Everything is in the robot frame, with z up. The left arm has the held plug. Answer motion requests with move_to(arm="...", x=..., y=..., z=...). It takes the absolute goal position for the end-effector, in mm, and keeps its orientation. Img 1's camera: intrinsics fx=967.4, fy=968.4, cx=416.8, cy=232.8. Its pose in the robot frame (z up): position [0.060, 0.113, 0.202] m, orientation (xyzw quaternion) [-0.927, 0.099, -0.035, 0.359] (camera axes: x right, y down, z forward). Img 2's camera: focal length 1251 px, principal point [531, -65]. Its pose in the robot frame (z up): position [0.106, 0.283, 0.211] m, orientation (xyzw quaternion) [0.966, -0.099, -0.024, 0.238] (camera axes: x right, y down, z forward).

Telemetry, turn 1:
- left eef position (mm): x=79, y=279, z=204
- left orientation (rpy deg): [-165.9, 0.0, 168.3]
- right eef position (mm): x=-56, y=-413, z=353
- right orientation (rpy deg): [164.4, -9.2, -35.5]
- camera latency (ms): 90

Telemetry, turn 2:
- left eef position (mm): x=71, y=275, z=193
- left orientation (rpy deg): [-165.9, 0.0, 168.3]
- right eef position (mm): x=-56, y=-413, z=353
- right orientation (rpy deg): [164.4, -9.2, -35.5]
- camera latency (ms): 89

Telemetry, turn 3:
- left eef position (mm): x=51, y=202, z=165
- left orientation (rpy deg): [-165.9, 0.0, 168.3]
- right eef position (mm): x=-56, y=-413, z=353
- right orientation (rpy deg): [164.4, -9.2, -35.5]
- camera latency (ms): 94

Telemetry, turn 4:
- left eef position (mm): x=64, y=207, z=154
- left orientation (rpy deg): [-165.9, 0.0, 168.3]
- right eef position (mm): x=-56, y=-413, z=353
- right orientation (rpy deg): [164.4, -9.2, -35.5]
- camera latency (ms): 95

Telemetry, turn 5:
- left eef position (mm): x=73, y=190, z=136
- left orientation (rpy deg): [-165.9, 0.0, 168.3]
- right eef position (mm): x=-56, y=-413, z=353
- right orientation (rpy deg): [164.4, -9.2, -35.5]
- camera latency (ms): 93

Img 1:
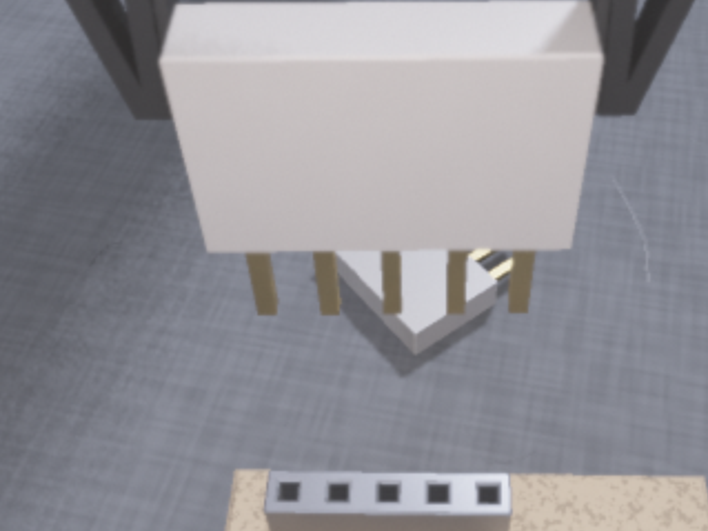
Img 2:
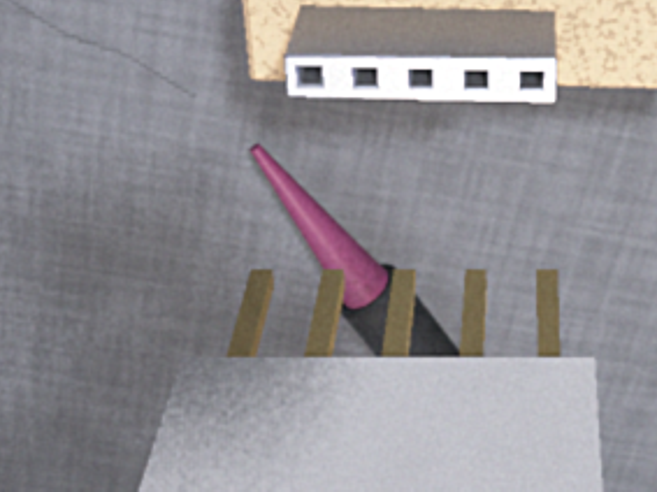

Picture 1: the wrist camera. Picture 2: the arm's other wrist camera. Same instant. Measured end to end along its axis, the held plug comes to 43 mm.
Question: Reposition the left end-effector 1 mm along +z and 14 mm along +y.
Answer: move_to(arm="left", x=73, y=204, z=137)

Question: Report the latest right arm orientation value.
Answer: [164.4, -9.2, -35.5]

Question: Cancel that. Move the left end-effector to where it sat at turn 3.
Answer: move_to(arm="left", x=51, y=202, z=165)

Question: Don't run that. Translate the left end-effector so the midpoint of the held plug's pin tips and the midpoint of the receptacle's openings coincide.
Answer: move_to(arm="left", x=71, y=187, z=92)
